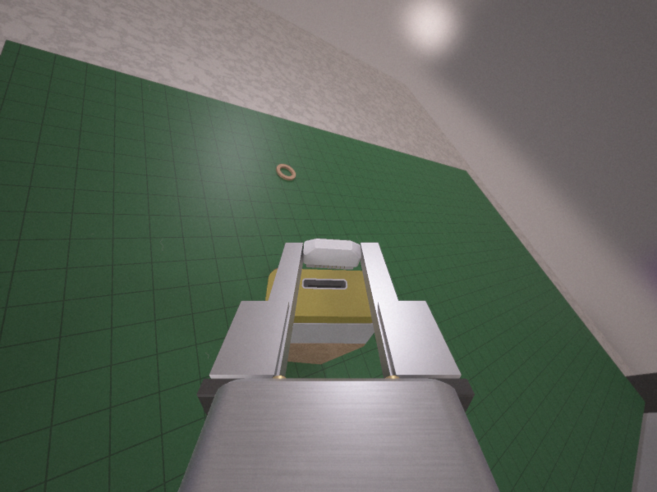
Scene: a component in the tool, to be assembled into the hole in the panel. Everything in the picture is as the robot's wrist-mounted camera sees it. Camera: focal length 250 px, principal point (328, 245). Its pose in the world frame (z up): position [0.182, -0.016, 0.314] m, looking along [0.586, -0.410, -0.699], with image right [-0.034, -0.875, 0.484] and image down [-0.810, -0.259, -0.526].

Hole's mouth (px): (324, 283)
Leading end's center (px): (329, 264)
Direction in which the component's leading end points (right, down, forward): [-0.10, 0.56, 0.82]
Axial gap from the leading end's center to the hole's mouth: 29.9 mm
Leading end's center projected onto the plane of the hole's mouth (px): (326, 283)
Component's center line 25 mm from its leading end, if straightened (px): (333, 244)
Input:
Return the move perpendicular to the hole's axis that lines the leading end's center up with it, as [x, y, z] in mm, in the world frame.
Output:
[0.0, 1.0, -0.4]
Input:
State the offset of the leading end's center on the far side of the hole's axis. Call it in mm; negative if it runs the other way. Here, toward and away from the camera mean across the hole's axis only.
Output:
+0.2
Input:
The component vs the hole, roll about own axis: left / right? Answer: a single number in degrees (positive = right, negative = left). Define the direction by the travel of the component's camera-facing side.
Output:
-1
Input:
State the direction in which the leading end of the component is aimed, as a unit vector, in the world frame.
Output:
[0.03, -0.40, -0.92]
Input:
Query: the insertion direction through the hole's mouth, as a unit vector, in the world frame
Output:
[-0.01, -0.40, -0.92]
